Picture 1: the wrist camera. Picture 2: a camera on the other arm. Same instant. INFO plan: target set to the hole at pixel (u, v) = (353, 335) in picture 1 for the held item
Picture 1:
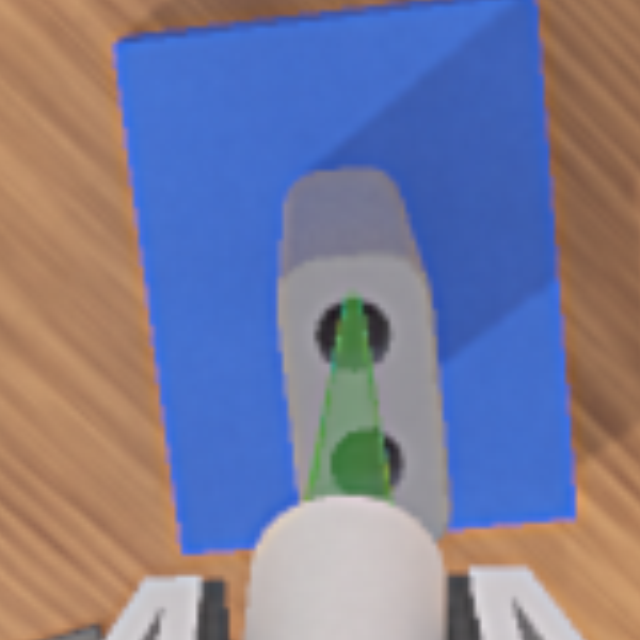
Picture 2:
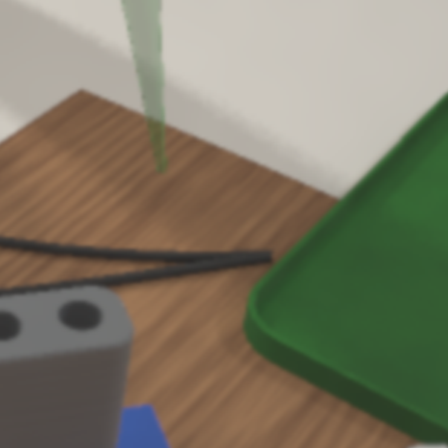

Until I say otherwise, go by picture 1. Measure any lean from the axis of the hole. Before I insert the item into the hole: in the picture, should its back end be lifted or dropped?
Lifted
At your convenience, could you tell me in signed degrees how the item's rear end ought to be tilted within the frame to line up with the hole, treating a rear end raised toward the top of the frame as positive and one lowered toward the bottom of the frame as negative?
+11.4°
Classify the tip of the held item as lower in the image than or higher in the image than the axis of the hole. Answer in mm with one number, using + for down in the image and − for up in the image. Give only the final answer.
-15.1
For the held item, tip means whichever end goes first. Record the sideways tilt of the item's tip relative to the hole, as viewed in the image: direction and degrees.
Right, 1.9°
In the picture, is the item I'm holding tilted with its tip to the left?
No
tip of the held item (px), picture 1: [353, 298]
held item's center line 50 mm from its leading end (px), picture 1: [348, 542]
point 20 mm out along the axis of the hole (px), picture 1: [357, 376]
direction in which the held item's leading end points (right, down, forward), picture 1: [0.09, -0.41, 0.91]
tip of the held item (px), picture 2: [161, 171]
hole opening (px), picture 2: [80, 315]
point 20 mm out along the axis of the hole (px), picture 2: [87, 247]
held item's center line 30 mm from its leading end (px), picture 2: [147, 49]
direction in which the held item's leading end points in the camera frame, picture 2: [0.20, 0.79, 0.59]
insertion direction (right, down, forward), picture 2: [0.00, 0.79, 0.61]
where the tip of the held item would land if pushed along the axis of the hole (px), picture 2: [142, 308]
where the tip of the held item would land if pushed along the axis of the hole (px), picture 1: [345, 231]
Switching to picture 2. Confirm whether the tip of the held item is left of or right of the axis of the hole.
right
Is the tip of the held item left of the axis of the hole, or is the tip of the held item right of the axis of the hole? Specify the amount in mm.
right, 14.2 mm
